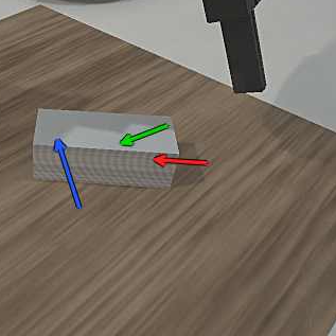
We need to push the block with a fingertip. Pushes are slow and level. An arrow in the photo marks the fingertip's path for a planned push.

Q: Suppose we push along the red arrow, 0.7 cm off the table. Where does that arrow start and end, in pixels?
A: From (206, 163) to (155, 159)

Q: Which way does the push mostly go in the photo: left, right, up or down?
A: left

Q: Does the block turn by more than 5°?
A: No.
